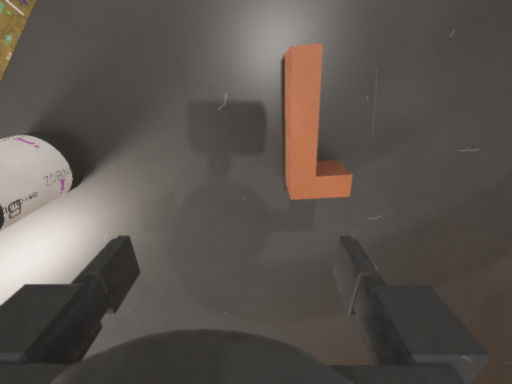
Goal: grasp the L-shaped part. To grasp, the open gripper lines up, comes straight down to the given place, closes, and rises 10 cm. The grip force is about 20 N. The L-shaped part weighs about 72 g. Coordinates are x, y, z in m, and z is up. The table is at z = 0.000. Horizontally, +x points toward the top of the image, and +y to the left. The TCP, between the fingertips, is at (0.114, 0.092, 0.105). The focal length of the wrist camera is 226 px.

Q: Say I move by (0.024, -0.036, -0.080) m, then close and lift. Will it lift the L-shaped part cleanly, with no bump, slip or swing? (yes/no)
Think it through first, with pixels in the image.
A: Open fingertips: (227, 156) and (355, 156)
Their height above the table: 0.025 m
Way in: clear.
The fingers overlap it by 0.010 m from their tips.
Width at the pads: 0.018 m
Once gripped, the pads press on it head-on.
Weight: about 72 g
Center of mass: (306, 139), 0.012 m horizontally from the middle of where it's gripped
The pads can hold that.
Answer: yes

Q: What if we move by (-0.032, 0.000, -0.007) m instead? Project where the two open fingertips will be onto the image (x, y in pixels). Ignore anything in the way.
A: (154, 290) and (322, 291)
